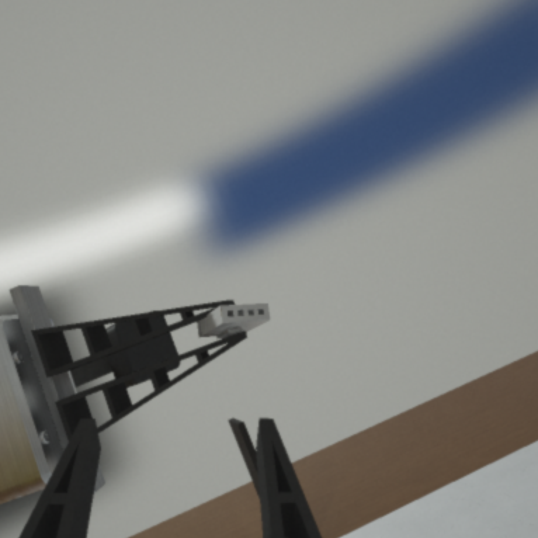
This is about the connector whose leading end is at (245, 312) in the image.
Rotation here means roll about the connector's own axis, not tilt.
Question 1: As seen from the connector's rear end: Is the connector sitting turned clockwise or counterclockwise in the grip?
Counterclockwise

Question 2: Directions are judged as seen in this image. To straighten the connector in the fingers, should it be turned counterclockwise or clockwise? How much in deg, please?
Counterclockwise, 16°
